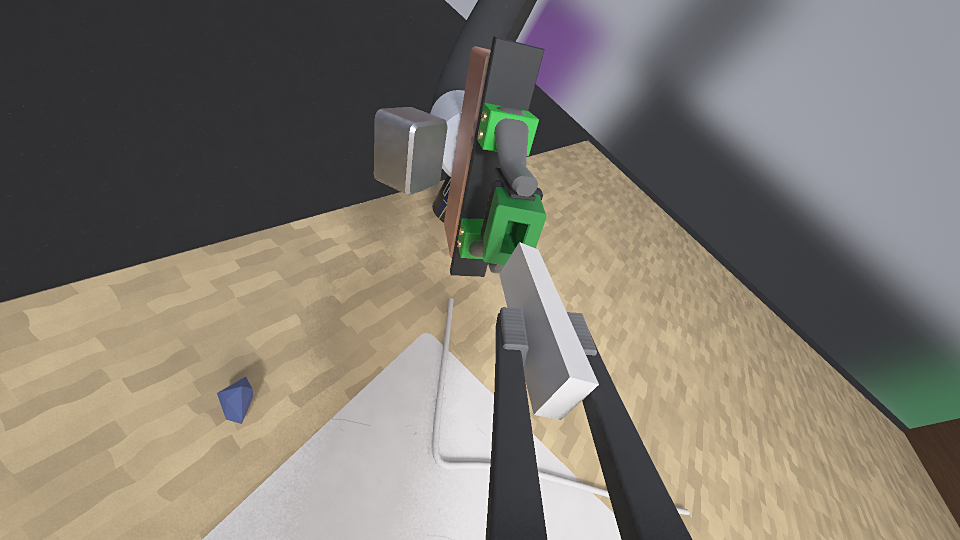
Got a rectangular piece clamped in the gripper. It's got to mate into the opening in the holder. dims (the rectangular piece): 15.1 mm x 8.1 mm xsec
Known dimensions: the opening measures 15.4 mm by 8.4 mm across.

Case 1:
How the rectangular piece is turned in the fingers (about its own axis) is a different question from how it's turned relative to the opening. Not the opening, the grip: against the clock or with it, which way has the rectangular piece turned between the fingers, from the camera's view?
with
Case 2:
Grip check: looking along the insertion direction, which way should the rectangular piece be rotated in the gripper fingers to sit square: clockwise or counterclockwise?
Counterclockwise
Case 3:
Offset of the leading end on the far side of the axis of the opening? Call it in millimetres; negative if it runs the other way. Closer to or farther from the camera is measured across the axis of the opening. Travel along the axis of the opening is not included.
-1.6
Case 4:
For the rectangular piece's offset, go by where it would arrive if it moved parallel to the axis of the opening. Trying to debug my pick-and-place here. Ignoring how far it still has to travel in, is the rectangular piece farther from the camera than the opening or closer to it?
Closer
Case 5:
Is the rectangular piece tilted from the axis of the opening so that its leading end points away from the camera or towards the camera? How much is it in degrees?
towards, 2 deg
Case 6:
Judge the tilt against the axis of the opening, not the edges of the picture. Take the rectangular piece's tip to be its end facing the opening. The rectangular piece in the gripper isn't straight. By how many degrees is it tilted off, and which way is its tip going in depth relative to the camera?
2°, tip toward the camera
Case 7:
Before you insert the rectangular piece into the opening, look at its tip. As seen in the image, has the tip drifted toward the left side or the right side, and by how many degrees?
The left side, 6 degrees
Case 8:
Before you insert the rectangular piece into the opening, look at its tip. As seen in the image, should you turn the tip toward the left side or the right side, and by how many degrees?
The right side, 6 degrees
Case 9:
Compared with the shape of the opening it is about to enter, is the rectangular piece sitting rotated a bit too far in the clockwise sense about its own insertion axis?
Yes
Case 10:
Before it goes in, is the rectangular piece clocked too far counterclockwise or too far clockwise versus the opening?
clockwise
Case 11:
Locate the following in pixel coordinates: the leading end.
(518, 262)
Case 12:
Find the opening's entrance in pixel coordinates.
(513, 239)
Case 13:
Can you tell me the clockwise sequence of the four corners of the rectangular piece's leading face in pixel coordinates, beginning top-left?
(519, 242), (538, 249), (517, 280), (499, 274)
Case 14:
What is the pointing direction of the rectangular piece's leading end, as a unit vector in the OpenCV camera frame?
[-0.10, -0.58, 0.81]
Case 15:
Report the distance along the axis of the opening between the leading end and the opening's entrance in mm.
19.2 mm
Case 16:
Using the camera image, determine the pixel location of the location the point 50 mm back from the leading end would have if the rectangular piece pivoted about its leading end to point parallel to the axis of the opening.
(535, 376)
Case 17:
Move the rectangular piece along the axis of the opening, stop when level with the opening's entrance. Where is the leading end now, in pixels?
(514, 236)
